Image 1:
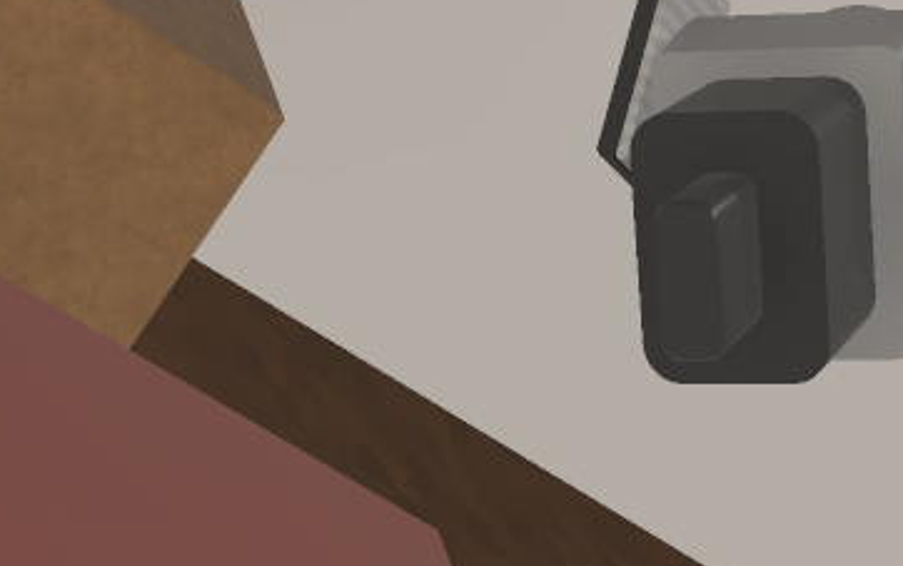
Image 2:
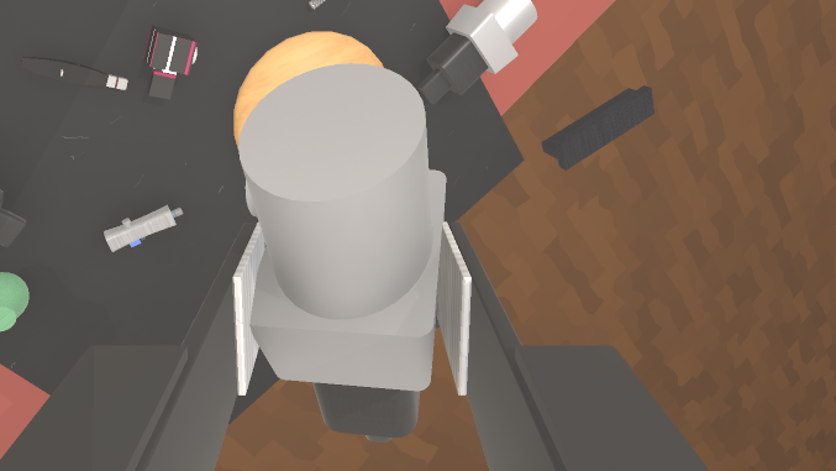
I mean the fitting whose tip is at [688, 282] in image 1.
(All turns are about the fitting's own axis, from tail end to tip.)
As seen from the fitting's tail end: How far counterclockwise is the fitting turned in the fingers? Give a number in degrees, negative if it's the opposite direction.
-9
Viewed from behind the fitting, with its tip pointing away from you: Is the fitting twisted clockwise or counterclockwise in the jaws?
clockwise
